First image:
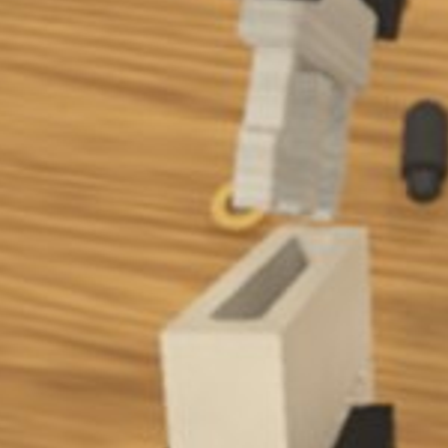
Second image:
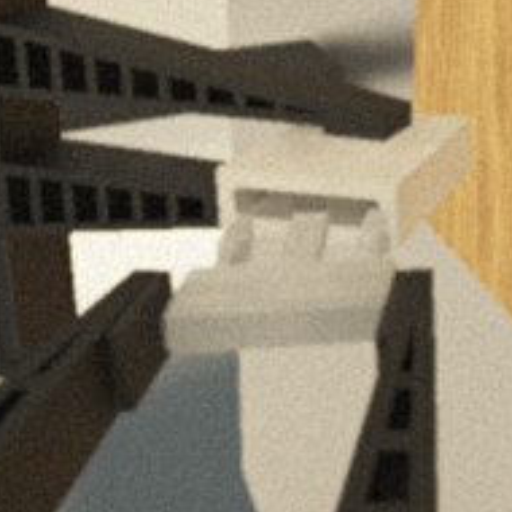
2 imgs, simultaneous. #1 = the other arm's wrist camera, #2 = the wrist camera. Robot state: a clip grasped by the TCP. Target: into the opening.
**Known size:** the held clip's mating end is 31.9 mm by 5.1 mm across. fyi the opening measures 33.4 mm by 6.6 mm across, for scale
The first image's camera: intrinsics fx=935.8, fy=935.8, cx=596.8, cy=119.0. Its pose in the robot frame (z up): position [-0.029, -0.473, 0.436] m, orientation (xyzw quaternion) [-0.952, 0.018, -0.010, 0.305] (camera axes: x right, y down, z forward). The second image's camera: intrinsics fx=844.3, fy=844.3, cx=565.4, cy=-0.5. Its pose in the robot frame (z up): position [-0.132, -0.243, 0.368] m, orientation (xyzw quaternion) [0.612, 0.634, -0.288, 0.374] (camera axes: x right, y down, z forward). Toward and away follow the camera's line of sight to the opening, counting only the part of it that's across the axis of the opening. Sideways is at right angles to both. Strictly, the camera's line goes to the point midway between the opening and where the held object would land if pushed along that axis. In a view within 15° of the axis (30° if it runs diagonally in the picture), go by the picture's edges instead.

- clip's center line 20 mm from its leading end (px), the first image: (308, 76)
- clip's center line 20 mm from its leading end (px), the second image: (295, 278)
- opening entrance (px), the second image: (305, 208)
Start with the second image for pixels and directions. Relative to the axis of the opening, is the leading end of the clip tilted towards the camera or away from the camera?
away
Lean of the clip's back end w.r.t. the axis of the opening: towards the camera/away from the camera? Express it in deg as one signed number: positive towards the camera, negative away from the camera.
+13
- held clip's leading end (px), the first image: (289, 214)
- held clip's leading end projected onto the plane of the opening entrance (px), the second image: (327, 210)
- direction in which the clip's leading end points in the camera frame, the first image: [-0.09, 0.98, -0.16]
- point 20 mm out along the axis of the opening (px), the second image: (250, 250)
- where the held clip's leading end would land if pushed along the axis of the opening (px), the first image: (291, 259)
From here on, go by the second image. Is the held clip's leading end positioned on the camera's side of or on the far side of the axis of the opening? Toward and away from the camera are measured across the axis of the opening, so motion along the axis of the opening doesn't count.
camera's side
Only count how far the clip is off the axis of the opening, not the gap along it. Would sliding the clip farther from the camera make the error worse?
No
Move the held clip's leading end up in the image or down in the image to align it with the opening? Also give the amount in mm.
3.2 mm up
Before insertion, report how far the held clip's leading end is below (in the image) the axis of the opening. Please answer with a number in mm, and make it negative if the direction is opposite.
+3.2
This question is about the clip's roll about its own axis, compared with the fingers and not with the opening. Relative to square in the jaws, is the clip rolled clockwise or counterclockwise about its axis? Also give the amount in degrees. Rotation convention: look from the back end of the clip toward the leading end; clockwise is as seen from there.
1 degree clockwise
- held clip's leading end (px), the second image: (311, 223)
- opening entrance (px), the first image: (279, 271)
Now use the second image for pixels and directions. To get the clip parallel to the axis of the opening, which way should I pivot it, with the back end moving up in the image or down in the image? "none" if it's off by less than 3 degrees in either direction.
up
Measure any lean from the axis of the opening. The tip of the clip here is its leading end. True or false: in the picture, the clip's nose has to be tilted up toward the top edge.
False
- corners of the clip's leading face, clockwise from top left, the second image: (235, 214), (385, 208), (385, 231), (237, 237)
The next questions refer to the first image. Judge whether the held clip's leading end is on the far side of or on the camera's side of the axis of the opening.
far side
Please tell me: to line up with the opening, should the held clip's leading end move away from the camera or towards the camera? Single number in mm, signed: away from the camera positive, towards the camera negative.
-4.7
